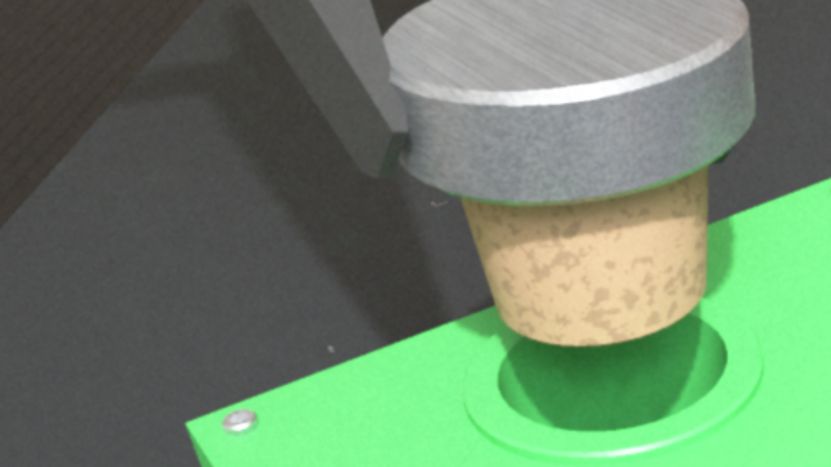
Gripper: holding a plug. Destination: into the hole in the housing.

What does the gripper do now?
It's lined up and straight, so push it straight in.
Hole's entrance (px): [612, 363]
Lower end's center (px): [601, 288]
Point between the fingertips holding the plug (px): [573, 149]
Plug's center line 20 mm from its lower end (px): [579, 138]
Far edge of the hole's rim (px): [604, 306]
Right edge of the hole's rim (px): [726, 347]
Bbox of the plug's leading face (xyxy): [496, 238, 706, 345]
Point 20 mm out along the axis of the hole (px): [591, 224]
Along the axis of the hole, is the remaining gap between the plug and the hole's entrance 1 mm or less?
No
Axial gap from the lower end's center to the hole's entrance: 11.1 mm
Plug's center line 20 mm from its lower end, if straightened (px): [579, 138]
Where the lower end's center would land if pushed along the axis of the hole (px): [613, 364]
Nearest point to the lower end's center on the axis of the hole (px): [601, 288]
